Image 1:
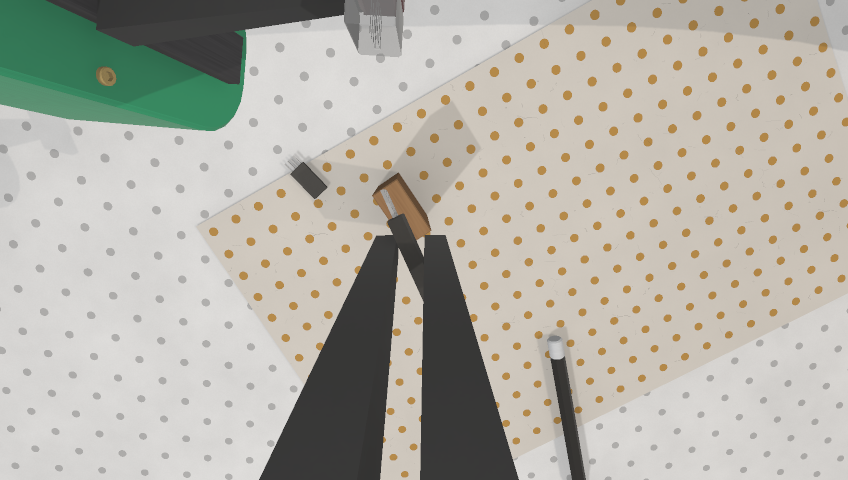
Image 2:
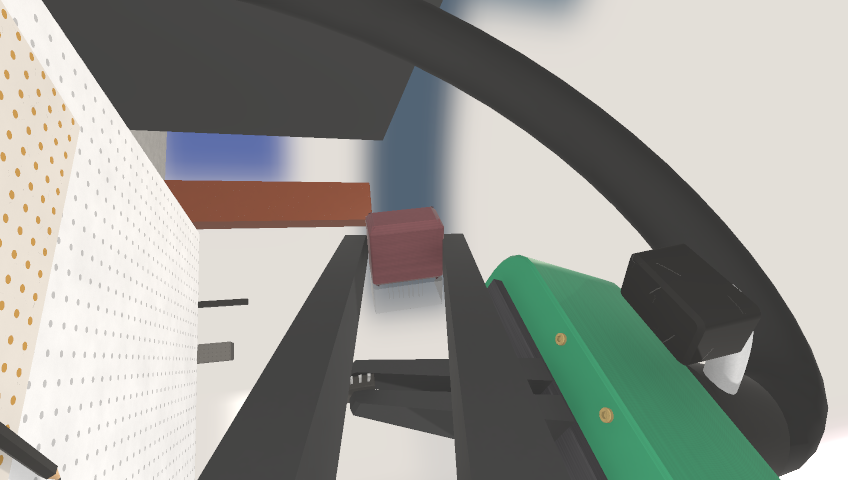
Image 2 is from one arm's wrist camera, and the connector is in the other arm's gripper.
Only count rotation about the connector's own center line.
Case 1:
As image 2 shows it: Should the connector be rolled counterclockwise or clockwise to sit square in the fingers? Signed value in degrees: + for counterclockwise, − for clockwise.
0
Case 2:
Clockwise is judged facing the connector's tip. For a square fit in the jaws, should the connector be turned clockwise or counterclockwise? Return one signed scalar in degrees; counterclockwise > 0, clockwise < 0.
0
